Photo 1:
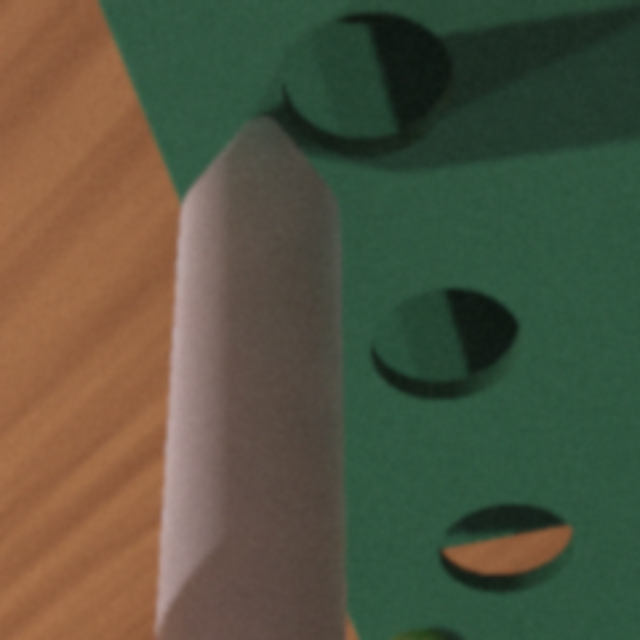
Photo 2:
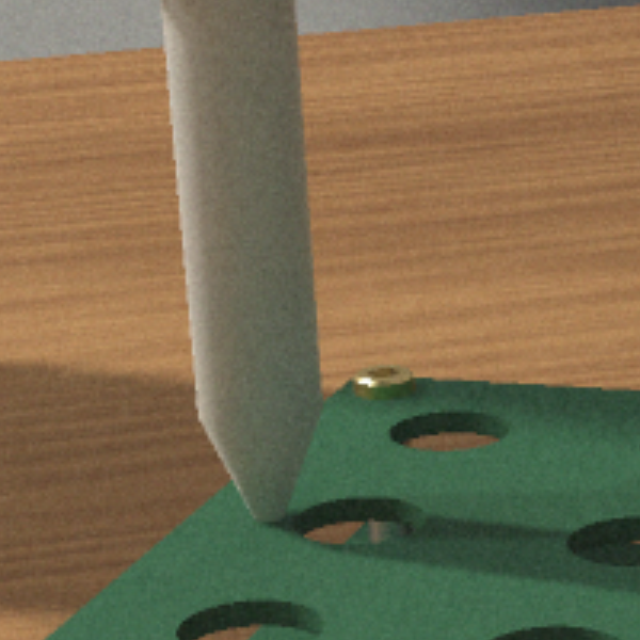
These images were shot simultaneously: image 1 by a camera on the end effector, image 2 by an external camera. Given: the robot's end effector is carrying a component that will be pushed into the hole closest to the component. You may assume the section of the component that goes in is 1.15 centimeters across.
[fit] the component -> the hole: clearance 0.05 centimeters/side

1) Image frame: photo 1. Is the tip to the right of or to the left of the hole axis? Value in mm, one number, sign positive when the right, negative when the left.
-8

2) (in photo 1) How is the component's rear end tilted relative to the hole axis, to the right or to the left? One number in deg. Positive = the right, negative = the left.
0

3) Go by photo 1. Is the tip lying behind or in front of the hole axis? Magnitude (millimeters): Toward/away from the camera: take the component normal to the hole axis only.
behind, 3 mm

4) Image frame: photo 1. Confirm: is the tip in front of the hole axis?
no
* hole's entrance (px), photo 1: (368, 87)
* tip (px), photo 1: (262, 132)
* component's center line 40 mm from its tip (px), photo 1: (253, 527)
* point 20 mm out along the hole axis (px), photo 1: (374, 267)
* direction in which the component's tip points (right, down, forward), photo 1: [0.06, -0.80, 0.59]
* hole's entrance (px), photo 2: (359, 520)
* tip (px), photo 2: (269, 516)
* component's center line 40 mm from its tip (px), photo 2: (234, 84)
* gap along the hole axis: 0 mm
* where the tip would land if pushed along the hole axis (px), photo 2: (269, 518)
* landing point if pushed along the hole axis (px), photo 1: (262, 131)
